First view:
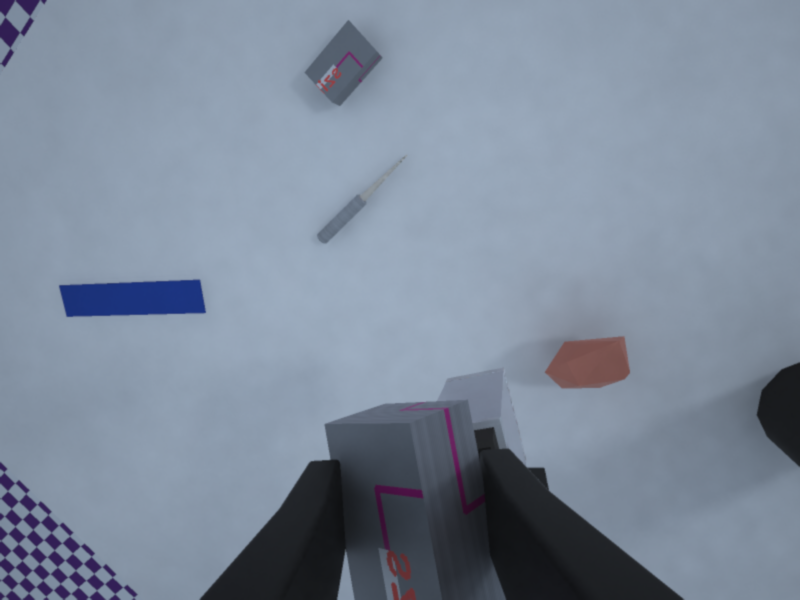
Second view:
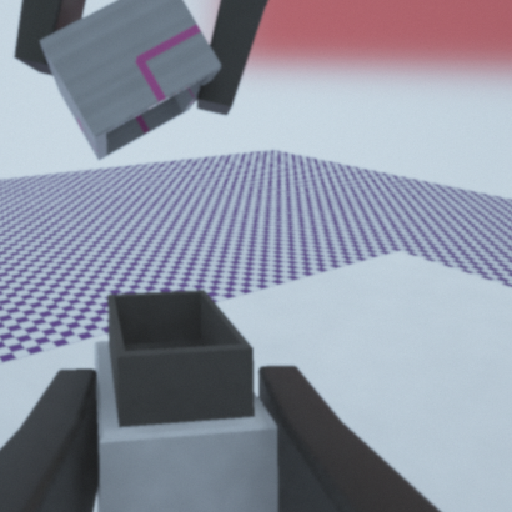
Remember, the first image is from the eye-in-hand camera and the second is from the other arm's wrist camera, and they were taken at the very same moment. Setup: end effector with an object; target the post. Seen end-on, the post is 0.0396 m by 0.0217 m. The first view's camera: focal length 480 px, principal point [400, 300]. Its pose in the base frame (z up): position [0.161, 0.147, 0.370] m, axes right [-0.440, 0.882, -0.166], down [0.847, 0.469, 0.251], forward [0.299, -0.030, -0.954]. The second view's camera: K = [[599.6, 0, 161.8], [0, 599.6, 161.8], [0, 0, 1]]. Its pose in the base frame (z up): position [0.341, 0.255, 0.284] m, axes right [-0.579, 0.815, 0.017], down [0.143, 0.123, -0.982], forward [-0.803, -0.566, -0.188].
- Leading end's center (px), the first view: [440, 493]
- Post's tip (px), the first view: [474, 502]
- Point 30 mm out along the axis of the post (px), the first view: [466, 559]
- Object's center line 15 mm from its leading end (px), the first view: [400, 518]
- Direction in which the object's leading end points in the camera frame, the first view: [0.67, -0.07, 0.74]
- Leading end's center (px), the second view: [150, 121]
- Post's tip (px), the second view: [168, 317]
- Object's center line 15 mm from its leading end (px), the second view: [117, 64]
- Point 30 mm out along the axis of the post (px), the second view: [166, 159]
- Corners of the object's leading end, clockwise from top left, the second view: [94, 137], [222, 66], [189, 109], [98, 161]
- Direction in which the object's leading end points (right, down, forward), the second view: [0.50, 0.87, -0.04]
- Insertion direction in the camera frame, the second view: [0.02, 1.00, 0.03]
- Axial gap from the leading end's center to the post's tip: 38.1 mm
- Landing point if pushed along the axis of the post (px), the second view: [153, 289]
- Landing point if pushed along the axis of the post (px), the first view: [456, 436]
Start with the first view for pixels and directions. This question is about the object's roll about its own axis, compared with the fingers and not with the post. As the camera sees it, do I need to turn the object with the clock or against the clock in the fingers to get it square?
with
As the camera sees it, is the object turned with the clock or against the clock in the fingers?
against
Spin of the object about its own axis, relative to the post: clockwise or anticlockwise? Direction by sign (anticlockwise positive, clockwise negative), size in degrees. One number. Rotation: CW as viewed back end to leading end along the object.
0
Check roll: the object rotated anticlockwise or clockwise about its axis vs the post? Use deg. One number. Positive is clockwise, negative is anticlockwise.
0
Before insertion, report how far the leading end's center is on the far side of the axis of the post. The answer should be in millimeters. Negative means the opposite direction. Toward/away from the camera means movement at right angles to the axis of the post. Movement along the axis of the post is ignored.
-20.5
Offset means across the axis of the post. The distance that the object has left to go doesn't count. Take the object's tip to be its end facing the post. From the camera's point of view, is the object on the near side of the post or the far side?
The near side.
